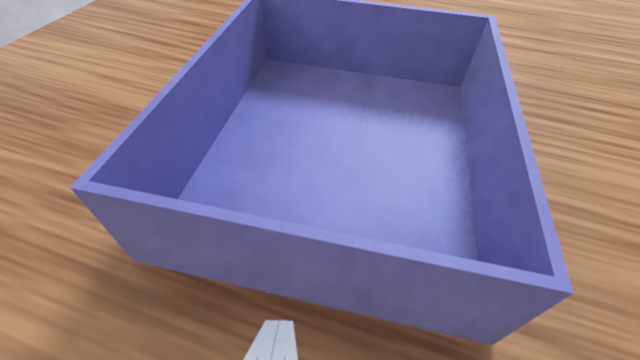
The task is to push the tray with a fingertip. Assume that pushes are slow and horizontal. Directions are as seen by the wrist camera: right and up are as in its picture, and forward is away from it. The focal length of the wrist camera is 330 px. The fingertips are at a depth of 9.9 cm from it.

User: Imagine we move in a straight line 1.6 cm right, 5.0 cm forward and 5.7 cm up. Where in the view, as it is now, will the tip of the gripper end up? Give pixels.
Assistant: [328, 151]

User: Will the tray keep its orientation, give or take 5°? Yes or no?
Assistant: Yes

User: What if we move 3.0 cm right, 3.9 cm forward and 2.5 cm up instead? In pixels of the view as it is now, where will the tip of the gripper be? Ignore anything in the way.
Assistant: [361, 225]

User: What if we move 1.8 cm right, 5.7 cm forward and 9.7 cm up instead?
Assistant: [331, 68]

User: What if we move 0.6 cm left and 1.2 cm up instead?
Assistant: [260, 288]

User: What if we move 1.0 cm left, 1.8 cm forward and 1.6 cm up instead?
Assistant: [258, 261]
